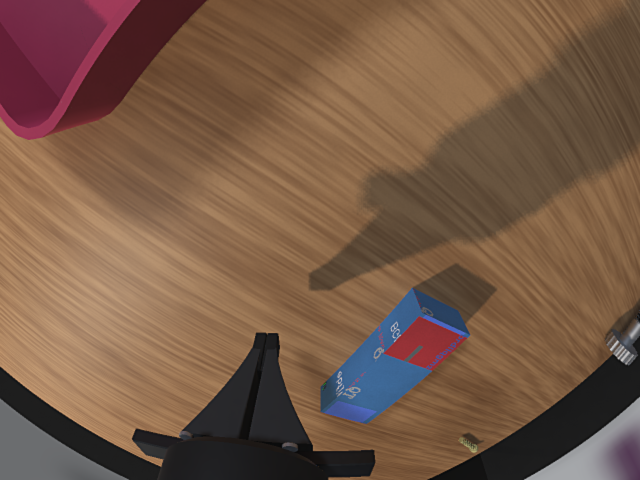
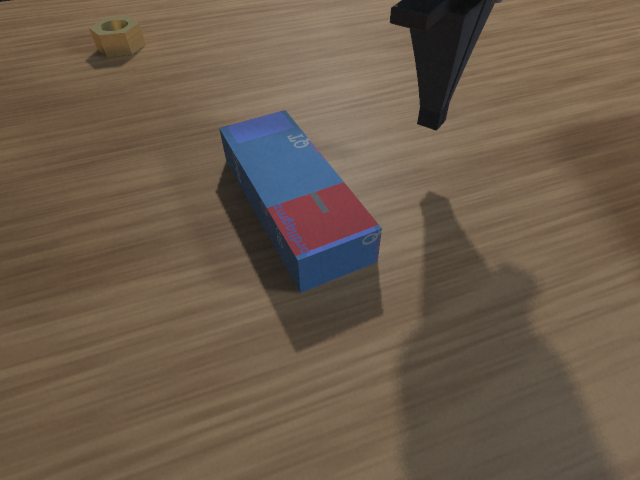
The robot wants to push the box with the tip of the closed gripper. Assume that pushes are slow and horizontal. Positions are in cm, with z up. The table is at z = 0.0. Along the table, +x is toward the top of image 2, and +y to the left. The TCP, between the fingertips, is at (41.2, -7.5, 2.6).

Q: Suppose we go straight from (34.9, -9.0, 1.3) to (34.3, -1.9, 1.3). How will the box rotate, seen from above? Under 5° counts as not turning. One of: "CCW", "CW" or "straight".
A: CW
